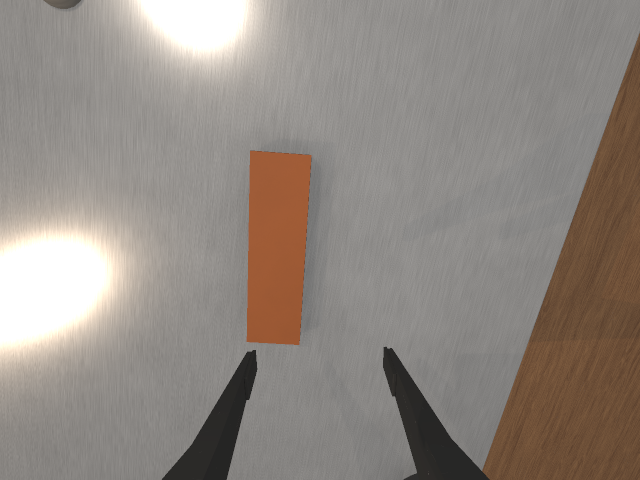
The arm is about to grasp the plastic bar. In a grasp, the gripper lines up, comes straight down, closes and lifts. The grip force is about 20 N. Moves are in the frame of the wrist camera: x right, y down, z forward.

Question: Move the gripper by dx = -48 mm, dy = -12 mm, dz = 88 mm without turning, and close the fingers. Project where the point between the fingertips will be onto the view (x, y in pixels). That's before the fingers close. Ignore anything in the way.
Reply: (257, 302)

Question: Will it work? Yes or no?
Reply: No
